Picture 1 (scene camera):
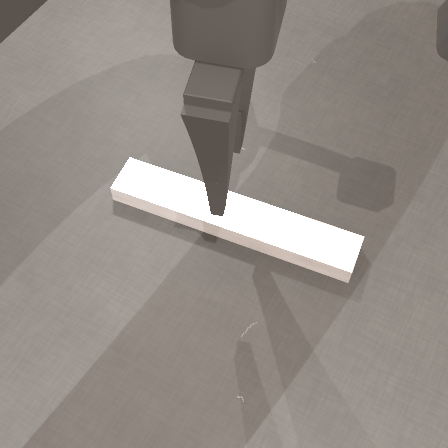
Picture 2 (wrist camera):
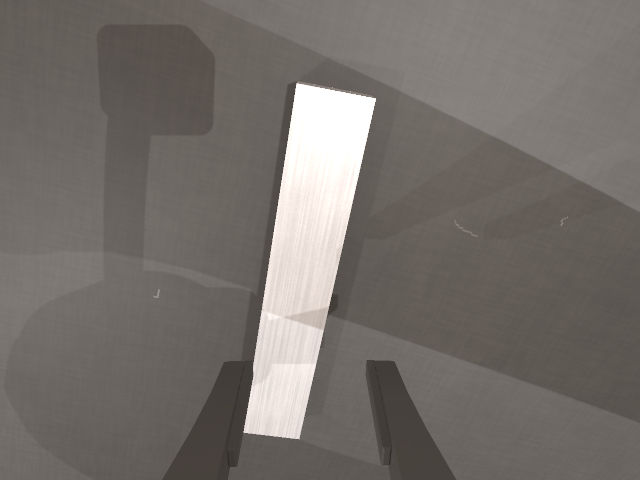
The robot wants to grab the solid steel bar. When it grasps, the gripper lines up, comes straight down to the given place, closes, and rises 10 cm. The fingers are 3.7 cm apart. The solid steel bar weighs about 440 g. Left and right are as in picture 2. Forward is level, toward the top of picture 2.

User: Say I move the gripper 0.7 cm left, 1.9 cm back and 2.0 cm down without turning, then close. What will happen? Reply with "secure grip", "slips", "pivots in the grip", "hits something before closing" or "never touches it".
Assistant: never touches it

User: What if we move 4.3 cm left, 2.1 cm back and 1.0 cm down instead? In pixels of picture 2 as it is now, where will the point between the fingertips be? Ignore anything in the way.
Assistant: [192, 395]

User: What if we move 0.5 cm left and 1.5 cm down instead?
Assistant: [294, 339]
